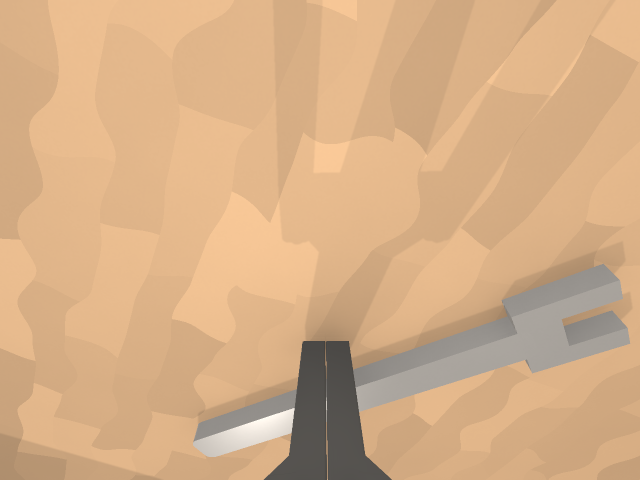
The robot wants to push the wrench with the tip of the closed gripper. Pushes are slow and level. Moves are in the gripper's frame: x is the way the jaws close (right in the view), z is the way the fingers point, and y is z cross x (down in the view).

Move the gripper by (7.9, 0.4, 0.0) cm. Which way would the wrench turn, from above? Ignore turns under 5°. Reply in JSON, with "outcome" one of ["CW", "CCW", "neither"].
{"outcome": "CW"}
